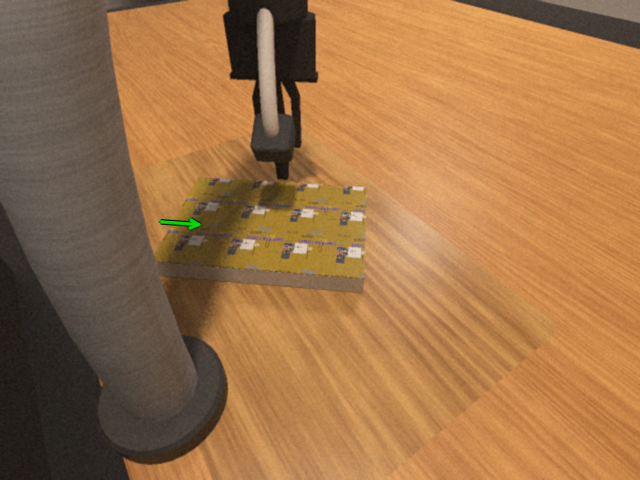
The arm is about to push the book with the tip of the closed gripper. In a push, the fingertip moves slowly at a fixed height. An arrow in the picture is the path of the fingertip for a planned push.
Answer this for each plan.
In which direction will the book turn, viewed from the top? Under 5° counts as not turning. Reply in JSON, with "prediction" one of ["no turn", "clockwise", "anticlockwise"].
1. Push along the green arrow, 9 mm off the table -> {"prediction": "no turn"}
